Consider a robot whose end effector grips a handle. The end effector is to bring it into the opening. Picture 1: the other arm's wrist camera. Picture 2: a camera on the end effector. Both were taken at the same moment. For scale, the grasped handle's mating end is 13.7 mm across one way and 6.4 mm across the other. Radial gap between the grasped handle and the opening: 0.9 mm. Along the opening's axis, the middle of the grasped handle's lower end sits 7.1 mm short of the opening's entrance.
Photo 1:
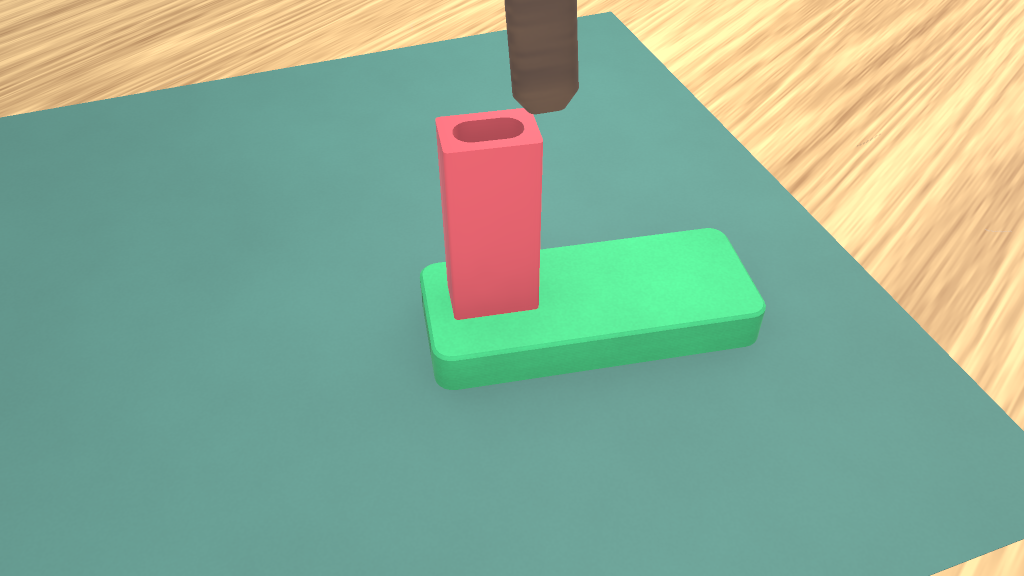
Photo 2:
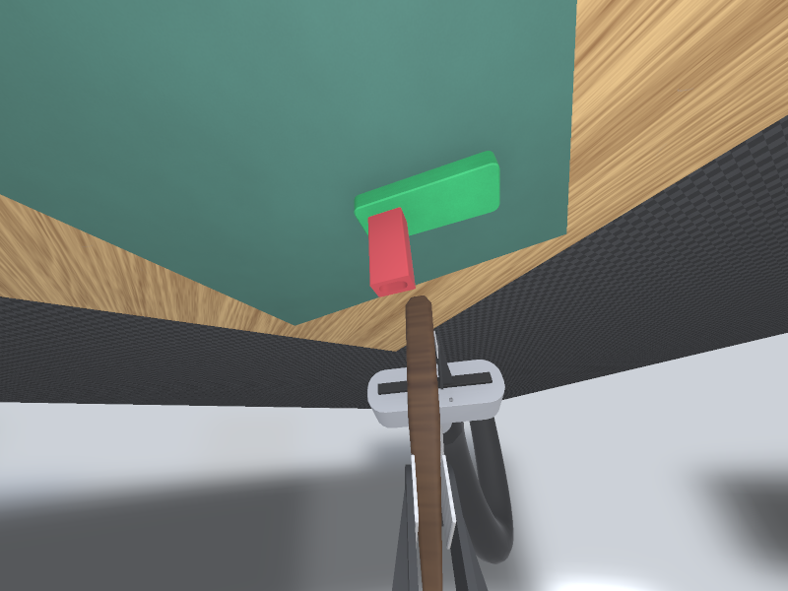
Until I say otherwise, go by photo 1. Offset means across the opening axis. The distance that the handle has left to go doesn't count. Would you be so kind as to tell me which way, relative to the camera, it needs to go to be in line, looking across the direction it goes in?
Away from the camera

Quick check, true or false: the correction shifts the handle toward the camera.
False

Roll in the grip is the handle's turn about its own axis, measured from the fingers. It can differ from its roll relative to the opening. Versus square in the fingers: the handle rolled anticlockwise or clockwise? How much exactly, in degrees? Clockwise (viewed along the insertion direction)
Anticlockwise, 17°

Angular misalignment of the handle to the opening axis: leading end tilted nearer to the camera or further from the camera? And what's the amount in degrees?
Further, 1°

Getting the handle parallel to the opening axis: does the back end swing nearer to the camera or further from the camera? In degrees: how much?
Further, 1°

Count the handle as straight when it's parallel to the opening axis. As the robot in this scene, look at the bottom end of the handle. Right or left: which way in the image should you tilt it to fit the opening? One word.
left

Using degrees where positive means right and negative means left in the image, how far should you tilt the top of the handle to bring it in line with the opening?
4°

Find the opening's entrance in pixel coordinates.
[488, 129]

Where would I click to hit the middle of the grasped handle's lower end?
[546, 107]

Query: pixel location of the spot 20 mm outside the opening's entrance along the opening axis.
[486, 43]

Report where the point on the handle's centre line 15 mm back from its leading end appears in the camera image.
[542, 41]

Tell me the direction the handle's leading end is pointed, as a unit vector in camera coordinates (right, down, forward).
[0.07, 0.71, 0.70]

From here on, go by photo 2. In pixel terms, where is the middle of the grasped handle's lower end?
[418, 297]

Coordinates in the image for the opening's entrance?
[393, 286]

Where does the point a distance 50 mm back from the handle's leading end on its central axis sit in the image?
[423, 399]

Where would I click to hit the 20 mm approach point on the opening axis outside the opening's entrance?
[396, 321]

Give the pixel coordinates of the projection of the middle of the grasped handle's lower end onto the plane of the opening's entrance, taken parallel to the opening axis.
[416, 286]

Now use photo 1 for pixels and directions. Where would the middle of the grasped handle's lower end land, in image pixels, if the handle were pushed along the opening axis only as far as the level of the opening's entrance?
[545, 136]
